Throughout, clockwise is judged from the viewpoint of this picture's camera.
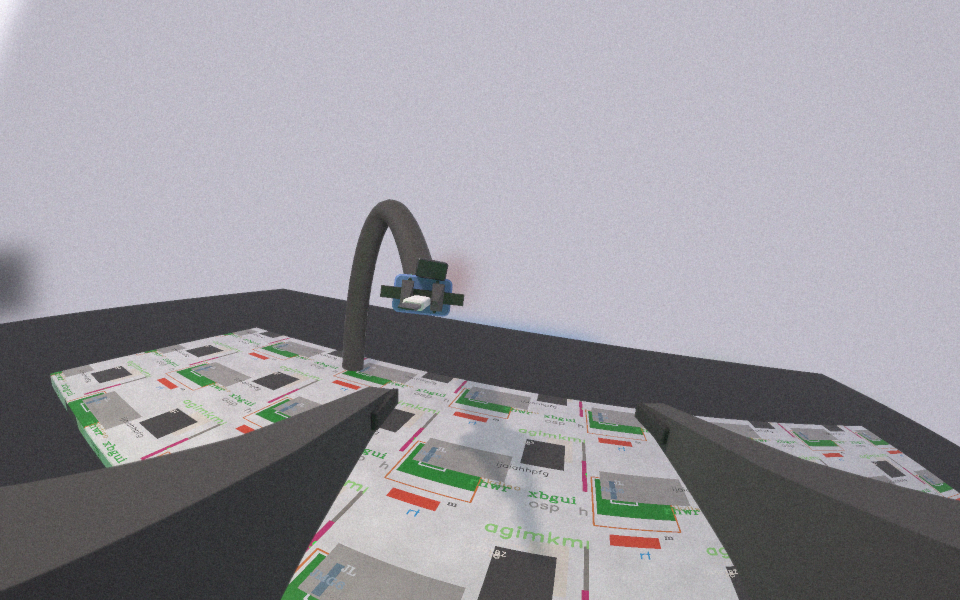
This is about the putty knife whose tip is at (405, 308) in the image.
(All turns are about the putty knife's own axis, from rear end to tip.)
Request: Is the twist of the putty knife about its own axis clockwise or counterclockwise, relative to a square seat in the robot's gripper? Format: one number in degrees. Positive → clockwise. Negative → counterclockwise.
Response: +2
